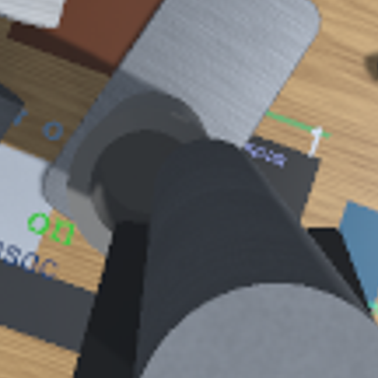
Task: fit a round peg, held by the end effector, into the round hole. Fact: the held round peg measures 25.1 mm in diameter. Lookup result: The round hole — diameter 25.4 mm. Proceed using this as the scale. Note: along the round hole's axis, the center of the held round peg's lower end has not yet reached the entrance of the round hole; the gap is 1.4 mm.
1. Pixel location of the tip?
[208, 193]

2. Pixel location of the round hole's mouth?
[145, 186]

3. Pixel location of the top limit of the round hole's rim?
[146, 130]

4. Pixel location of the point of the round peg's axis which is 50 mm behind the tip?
[223, 245]

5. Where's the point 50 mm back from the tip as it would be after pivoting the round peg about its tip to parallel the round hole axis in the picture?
[223, 245]

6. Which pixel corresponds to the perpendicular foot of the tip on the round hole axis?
[145, 187]

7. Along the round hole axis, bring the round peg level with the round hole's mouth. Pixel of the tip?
[208, 192]

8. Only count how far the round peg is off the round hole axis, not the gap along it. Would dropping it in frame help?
No

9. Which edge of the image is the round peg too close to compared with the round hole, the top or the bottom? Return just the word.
bottom

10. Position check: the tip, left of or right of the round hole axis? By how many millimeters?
right, 14.4 mm
